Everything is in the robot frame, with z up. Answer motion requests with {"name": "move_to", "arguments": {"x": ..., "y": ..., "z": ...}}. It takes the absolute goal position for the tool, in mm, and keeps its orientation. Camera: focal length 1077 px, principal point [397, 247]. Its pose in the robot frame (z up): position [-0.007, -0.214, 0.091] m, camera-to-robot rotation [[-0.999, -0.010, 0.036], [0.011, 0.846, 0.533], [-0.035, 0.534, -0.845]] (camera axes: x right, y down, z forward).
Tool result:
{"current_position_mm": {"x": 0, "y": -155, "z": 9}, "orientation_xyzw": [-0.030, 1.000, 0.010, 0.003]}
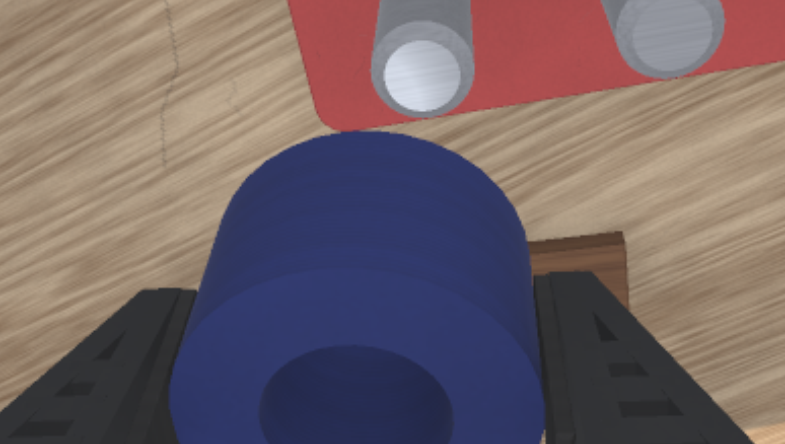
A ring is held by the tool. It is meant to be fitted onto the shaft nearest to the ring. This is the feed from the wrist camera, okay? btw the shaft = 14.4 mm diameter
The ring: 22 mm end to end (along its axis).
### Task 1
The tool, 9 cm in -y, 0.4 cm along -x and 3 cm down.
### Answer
{"name": "move_to", "arguments": {"x": -4, "y": -245, "z": -21}}
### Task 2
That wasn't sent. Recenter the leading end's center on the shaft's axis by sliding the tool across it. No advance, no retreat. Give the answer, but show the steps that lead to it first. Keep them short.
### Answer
Now at {"x": 0, "y": -155, "z": 9}
Move by {"x": -4, "y": 0, "z": 0}
x: 0 - 4 = -4
y: -155 + 0 = -155
z: 9 + 0 = 9
Answer: {"name": "move_to", "arguments": {"x": -4, "y": -155, "z": 9}}
